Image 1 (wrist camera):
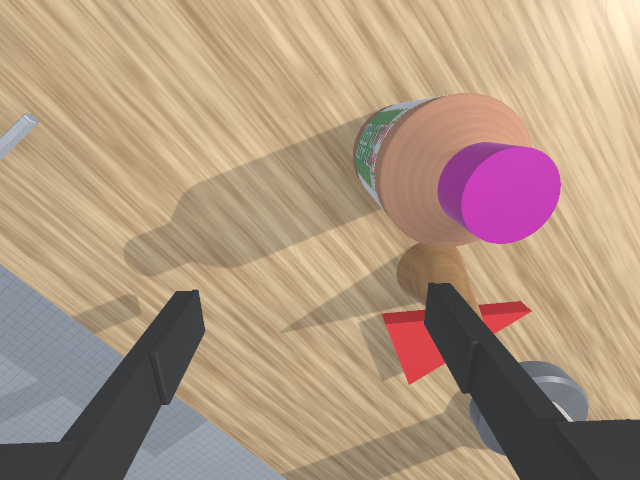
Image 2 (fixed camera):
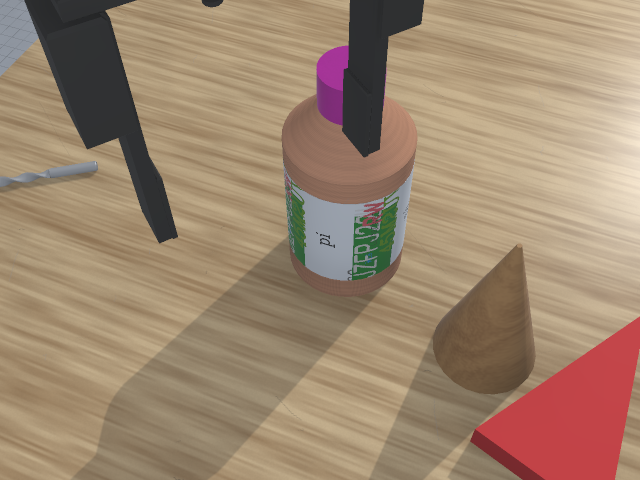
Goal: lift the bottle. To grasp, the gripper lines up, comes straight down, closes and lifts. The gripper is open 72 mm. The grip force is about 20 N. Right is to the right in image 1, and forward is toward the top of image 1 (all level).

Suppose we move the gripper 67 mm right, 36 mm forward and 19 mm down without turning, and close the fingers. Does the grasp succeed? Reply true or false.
true
